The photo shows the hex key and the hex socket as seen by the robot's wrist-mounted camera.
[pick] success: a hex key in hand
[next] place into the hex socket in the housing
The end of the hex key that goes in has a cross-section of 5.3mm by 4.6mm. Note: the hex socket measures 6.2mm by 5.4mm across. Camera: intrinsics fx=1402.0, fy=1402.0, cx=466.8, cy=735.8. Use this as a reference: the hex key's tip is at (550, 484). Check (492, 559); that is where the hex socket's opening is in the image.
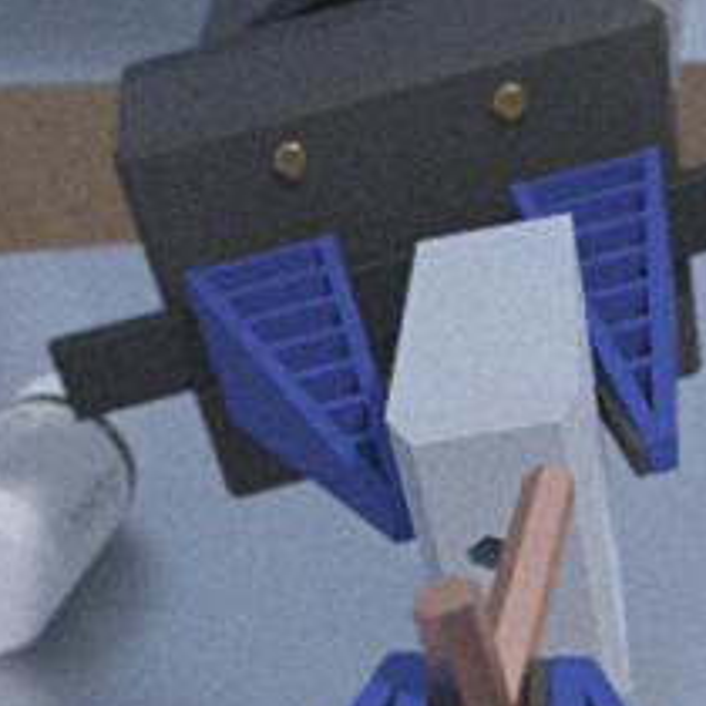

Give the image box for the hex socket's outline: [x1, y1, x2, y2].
[465, 535, 519, 582]
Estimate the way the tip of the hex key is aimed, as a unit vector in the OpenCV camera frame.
[0.18, -0.65, 0.74]
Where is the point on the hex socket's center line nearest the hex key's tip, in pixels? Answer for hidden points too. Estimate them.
(490, 609)
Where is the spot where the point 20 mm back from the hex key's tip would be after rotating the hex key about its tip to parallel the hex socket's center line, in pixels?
(552, 600)
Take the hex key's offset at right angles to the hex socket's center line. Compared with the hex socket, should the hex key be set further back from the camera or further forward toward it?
Further back
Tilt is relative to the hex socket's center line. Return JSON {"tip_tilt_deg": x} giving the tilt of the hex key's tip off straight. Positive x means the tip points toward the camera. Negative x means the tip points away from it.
{"tip_tilt_deg": 2}
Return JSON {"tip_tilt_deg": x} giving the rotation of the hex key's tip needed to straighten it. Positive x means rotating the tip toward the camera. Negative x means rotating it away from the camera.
{"tip_tilt_deg": -2}
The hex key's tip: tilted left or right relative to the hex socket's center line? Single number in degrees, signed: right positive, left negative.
8
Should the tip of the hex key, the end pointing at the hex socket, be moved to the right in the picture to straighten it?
No
